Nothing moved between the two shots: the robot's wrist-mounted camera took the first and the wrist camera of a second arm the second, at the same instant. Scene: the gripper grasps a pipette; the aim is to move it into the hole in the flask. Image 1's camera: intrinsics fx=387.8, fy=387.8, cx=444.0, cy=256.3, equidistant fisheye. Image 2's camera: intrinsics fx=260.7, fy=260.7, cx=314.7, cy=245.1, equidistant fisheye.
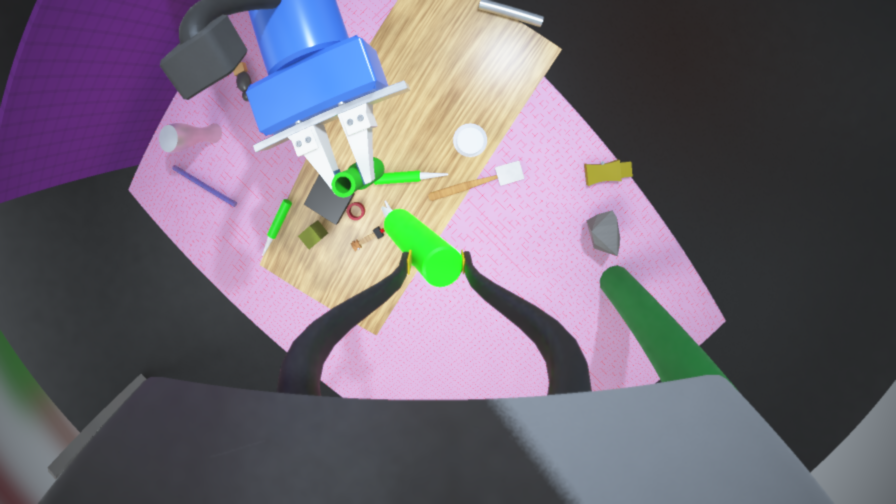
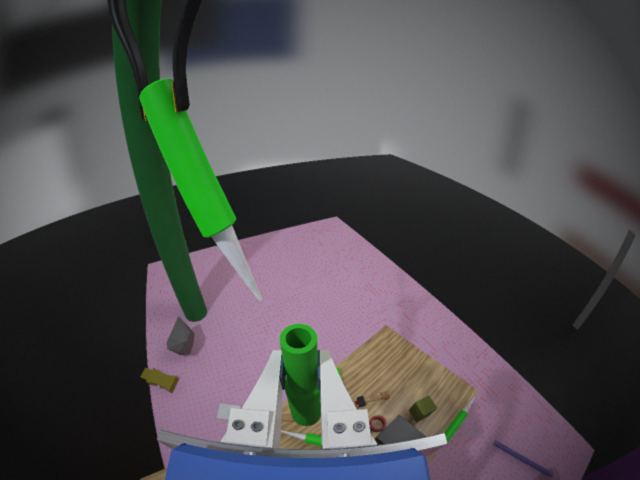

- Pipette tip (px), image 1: (382, 208)
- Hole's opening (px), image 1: (343, 184)
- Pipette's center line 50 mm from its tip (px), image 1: (401, 226)
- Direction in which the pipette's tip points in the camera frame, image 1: [-0.36, -0.32, 0.88]
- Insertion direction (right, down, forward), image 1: [0.02, -0.32, 0.95]
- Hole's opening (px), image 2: (298, 338)
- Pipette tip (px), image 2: (260, 299)
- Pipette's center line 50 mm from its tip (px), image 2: (213, 215)
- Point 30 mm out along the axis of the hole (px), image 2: (294, 290)
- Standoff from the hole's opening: 1 mm
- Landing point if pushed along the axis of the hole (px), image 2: (260, 300)
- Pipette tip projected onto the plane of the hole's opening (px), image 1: (383, 207)
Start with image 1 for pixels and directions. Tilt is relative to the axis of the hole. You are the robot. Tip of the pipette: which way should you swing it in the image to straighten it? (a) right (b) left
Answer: a
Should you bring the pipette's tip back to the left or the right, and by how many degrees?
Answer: The right, 22°
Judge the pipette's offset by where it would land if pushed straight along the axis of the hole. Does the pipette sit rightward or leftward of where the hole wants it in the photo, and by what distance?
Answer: Rightward, 27 mm
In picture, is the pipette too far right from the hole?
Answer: Yes
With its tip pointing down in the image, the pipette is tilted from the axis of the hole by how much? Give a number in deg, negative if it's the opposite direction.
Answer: -1
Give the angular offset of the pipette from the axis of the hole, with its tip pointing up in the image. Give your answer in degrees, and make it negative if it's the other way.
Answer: 1
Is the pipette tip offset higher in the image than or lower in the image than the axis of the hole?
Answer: Lower
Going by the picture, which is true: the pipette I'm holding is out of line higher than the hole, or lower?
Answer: lower
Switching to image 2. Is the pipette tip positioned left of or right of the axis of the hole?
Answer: Left
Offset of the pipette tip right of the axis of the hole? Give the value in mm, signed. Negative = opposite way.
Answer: -15
